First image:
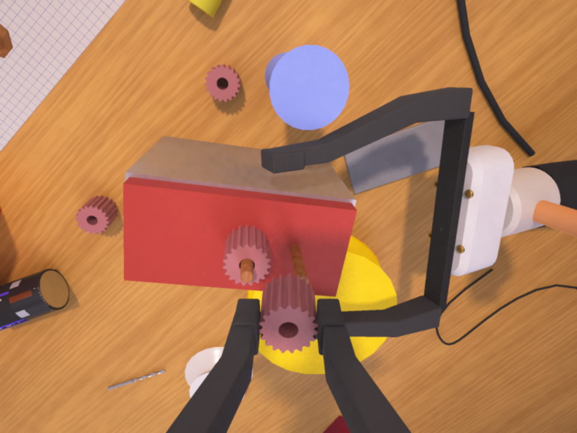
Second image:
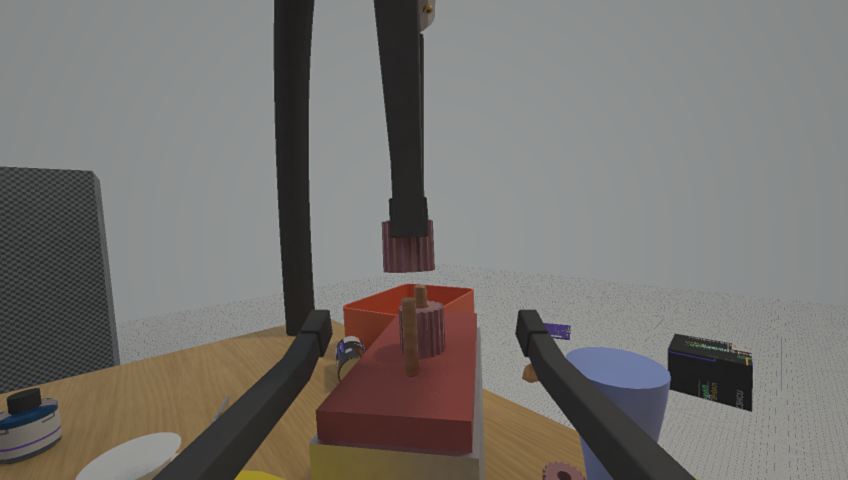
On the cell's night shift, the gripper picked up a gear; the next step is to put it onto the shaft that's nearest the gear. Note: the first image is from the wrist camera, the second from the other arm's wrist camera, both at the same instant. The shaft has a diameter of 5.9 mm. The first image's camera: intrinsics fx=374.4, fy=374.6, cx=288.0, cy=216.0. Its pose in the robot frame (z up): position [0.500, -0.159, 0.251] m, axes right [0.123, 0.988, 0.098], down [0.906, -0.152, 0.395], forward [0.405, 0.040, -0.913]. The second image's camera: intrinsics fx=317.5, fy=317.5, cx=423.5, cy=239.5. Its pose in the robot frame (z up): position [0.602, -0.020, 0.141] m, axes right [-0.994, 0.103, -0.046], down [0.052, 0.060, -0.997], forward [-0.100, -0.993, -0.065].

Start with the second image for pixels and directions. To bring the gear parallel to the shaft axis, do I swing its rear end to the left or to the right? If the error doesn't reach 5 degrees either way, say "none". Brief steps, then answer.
Leading end at (409, 270)
10 mm back along its center line: (408, 248)
If it were straight, that would be at (408, 248)
The difference has a component of 0.2 px to the right
At about 2.3 px/mm, that's 0.2 / 2.3 = 0.1 mm
Its rear end leans asin(0.1 / 10) = 1° that way, so its leading end points to the left
Final answer: none
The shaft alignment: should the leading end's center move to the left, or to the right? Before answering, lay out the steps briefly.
Leading end at (409, 270), shaft at (408, 298)
Gap along the axis ≈ 10.3 mm
Pushed straight on, it lands at (410, 294)
Its miss has a component of 2.3 px to the right
Scale that way ≈ 2.35 px/mm
Offset = 2.3 / 2.35 = 1.0 mm
Final answer: Left
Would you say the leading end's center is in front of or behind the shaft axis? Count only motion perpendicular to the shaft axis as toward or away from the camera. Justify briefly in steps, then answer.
The second image: leading end at (409, 270), shaft at (408, 298)
The first image: leading end at (288, 295), shaft at (302, 282)
Let g be the gap along the axis, d the offset away from the second image's camera, and s the offset to the right in the second image
s ≈ 1.0 mm
In the second image it looks 11.9 mm out along the axis: 0.97 g + 0.24 d = 11.9
In the first image it looks -7.3 mm across the axis (right is positive): -0.99 d + 0.14 s = -7.3
Solving: g = 10.4 mm, d = 7.5 mm
Final answer: Behind
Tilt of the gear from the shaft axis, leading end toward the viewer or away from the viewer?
Toward
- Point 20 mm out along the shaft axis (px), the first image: (309, 309)
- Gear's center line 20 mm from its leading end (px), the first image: (288, 327)
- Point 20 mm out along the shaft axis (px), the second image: (405, 250)
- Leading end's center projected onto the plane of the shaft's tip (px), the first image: (286, 282)
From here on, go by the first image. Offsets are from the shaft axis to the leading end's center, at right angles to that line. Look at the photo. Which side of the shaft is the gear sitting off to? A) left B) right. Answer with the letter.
A
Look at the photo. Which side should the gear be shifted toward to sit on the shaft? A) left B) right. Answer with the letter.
B
